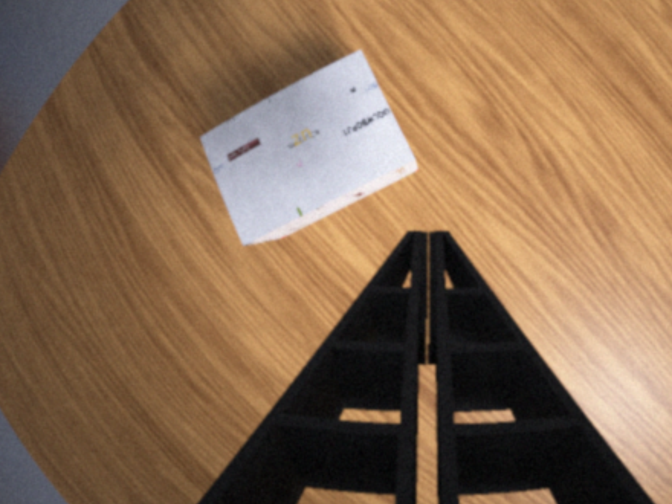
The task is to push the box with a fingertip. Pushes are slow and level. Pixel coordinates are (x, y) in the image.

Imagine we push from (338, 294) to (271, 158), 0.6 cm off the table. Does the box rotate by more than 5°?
Yes

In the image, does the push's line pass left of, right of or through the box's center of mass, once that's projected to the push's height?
Left of it

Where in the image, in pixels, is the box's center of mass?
(314, 154)

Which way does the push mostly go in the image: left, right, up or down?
up
